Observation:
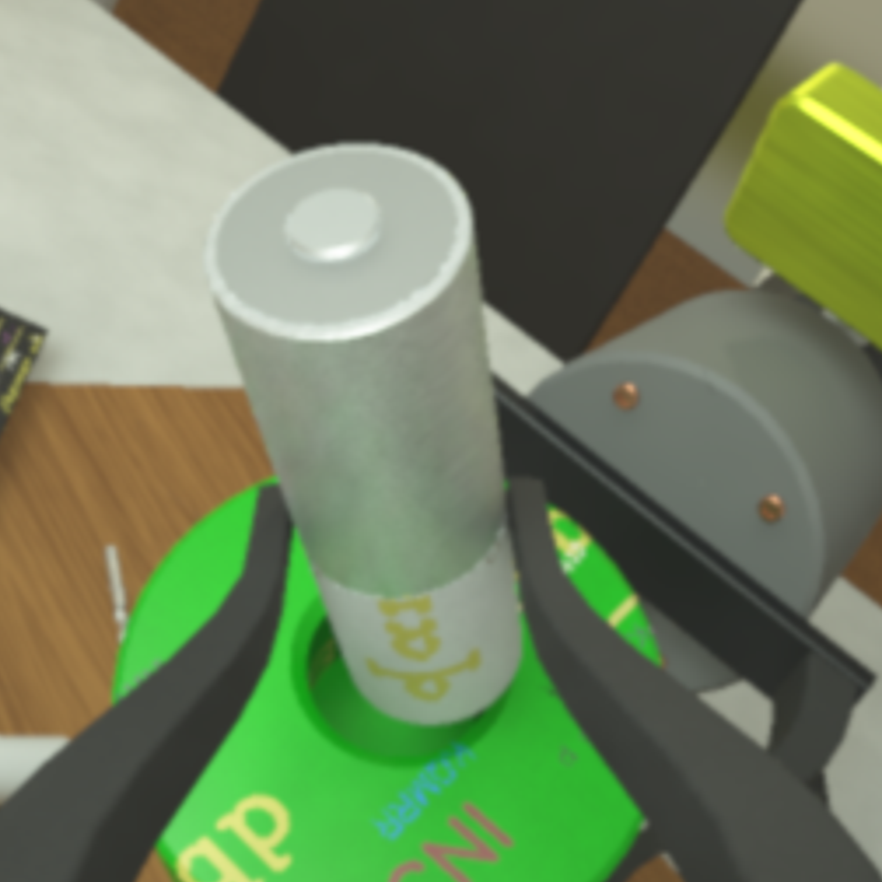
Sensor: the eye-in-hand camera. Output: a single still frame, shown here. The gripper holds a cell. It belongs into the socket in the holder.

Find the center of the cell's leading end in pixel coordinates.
(434, 645)

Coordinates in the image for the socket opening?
(402, 662)

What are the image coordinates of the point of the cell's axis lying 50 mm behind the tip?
(373, 392)

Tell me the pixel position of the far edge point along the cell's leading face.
(452, 571)

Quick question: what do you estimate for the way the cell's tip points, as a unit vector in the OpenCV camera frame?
[0.14, 0.72, 0.69]

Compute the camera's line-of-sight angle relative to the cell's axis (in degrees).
27 degrees

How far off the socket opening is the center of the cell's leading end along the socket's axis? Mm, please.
5.6 mm

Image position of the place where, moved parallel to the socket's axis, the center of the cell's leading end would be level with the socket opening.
(430, 662)

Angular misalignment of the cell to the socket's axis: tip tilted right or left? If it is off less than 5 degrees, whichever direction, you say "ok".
right

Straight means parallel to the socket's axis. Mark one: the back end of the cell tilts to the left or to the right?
left

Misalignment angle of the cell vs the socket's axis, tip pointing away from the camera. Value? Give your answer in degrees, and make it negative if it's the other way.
-3

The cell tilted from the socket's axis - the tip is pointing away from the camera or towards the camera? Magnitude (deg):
towards, 3 degrees
